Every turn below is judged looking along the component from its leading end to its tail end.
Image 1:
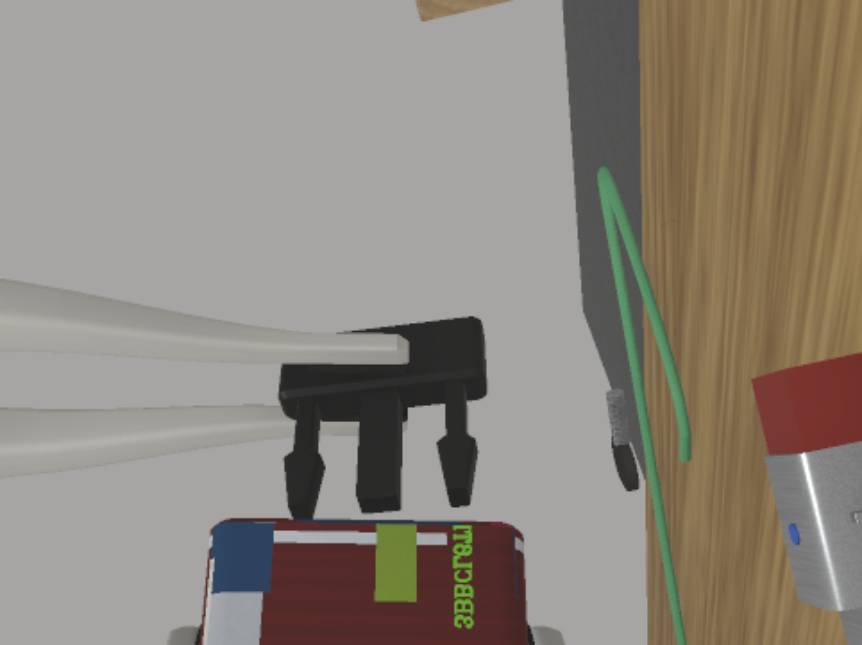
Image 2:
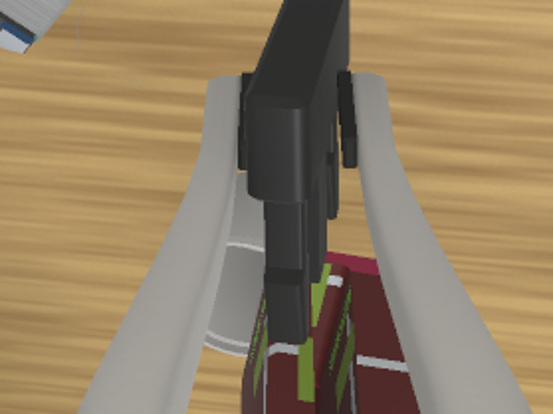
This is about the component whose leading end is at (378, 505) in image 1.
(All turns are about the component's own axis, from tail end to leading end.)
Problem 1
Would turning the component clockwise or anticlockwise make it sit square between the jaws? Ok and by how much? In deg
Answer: clockwise, 11 deg

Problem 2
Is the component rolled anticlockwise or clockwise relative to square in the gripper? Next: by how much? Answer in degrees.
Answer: anticlockwise, 11 deg
